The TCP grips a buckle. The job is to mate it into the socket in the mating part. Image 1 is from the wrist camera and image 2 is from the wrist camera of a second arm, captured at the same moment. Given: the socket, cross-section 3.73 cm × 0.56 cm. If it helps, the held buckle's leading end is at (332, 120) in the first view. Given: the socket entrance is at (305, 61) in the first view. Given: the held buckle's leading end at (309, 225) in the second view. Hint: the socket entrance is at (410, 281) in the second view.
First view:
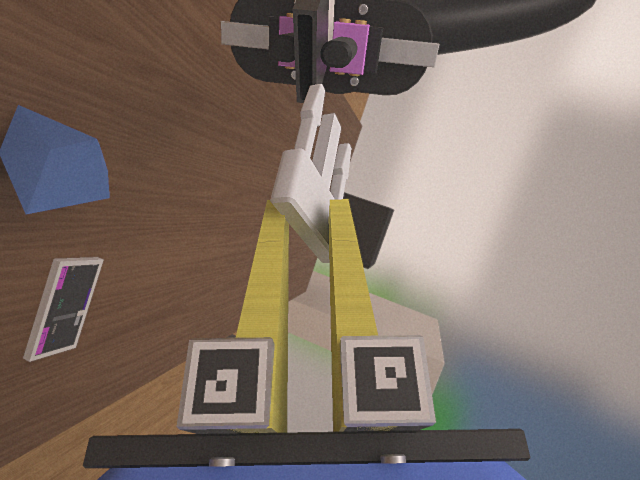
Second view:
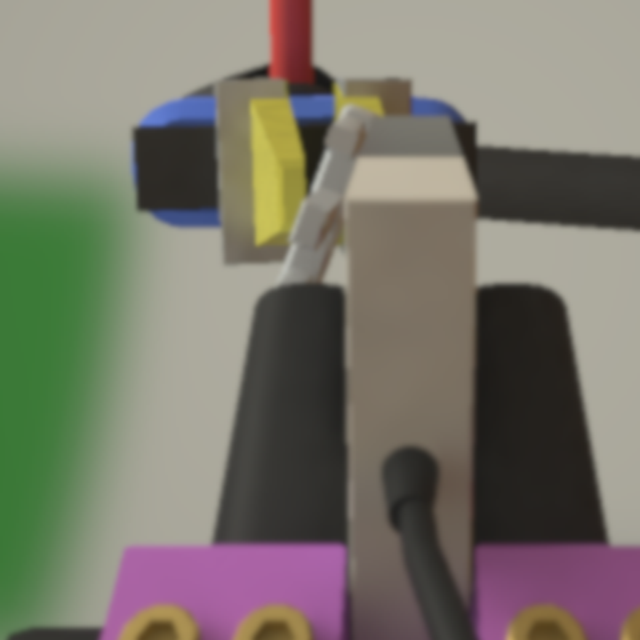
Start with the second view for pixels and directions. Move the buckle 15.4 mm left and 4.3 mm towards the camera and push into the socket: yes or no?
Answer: No. That move goes the wrong way. Tilt the buckle's tail end 7° towards the camera, pivoting on its leading end. Roll it 21° clockwise, as seen from its tail end. Move the buckle 15.4 mm right and 4.3 mm towards the camera. Then push it straight in.

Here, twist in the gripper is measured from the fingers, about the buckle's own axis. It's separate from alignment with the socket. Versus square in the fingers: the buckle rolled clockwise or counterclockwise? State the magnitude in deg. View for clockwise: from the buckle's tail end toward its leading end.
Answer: Counterclockwise, 22°
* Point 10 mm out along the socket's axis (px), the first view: (300, 76)
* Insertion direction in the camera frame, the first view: [0.17, -0.82, 0.55]
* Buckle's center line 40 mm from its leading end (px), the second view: (330, 204)
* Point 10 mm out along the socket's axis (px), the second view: (410, 260)
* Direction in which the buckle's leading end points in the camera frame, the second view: [0.00, 0.12, -0.99]
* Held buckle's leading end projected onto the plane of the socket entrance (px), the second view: (281, 286)
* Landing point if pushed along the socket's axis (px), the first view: (344, 67)

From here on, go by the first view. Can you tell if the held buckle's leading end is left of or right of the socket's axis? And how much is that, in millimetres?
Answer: Right, 15.7 mm

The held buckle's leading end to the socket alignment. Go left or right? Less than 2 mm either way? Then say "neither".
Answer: Left
